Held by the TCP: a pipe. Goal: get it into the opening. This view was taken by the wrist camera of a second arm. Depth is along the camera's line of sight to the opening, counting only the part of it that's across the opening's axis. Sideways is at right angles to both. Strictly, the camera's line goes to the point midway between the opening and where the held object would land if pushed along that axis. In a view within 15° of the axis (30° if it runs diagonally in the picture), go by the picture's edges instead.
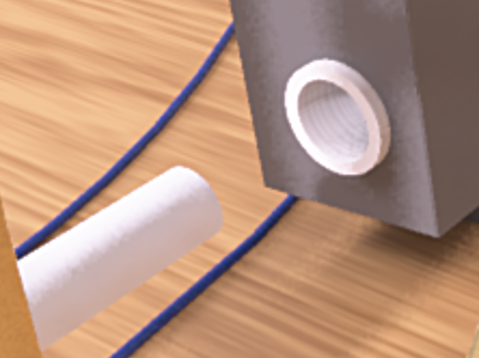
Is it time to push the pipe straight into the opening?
Yes. It's lined up and straight, so guide it straight in.
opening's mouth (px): (332, 121)
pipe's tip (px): (193, 202)
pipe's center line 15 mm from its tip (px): (115, 251)
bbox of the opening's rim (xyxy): [296, 79, 369, 162]
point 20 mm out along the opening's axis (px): (248, 175)
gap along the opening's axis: 30.8 mm
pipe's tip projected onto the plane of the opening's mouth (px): (328, 116)
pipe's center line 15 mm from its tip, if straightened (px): (116, 251)
